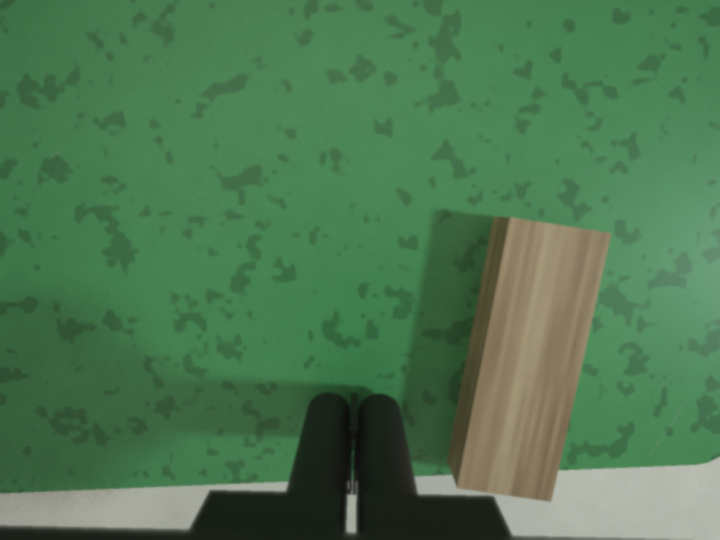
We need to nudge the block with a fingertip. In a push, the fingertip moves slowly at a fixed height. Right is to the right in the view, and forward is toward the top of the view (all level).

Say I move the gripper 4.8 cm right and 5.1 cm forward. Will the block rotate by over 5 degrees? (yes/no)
yes
